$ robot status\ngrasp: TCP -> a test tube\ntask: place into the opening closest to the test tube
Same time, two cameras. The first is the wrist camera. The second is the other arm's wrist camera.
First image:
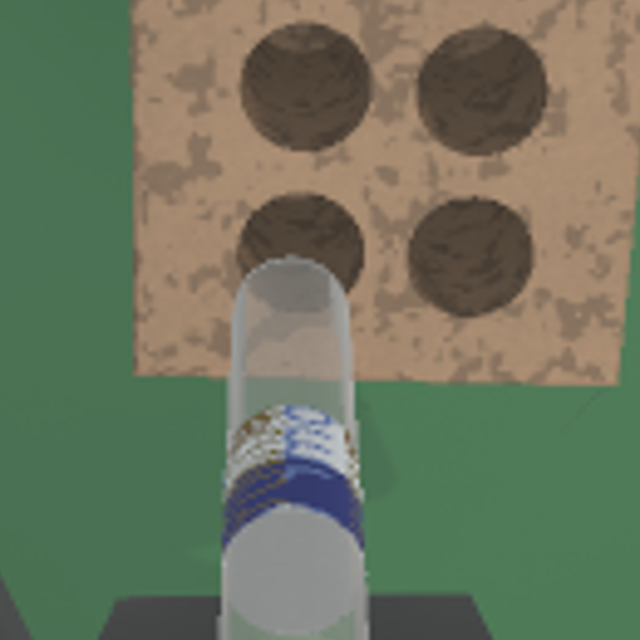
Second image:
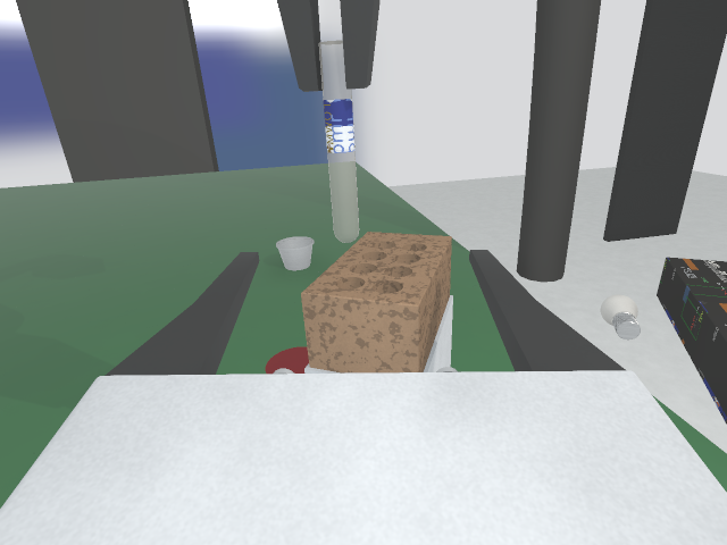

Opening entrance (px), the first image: (301, 253)
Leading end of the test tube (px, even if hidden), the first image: (290, 294)
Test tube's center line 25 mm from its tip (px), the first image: (292, 431)
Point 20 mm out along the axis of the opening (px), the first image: (302, 349)
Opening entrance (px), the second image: (350, 282)
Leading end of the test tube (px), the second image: (347, 242)
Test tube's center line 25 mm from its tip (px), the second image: (342, 168)
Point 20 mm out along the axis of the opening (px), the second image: (346, 228)
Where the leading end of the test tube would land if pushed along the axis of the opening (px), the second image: (349, 280)
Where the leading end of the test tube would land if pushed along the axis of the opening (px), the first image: (290, 227)
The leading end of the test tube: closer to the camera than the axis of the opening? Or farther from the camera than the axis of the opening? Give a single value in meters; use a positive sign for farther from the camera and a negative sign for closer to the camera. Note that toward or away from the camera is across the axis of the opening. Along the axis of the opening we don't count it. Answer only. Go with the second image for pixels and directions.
0.0024
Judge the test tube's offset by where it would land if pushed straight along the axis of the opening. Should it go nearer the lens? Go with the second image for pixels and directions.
Yes
